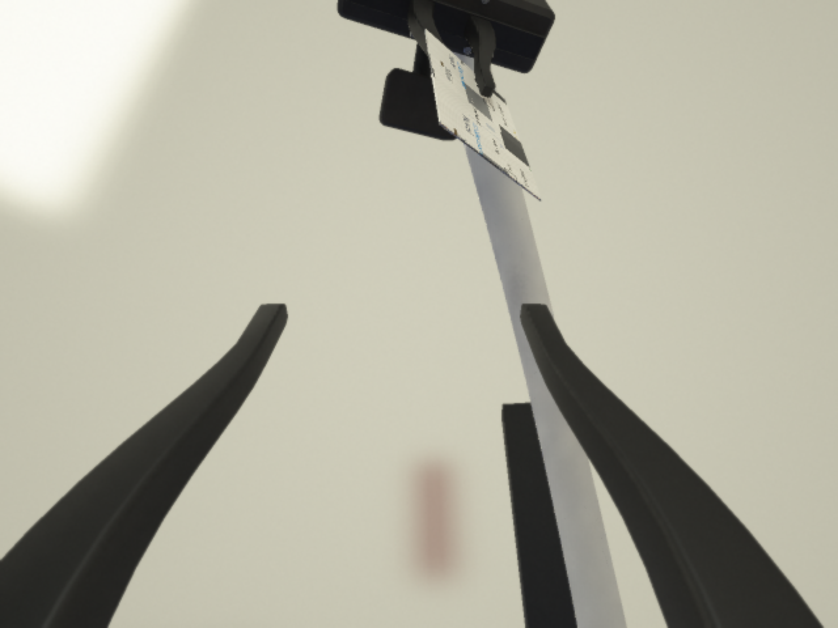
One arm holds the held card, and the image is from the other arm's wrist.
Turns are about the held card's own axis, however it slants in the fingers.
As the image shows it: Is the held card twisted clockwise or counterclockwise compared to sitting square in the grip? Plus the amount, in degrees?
Clockwise, 22°

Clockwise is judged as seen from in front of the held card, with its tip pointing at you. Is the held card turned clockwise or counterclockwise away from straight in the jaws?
Clockwise
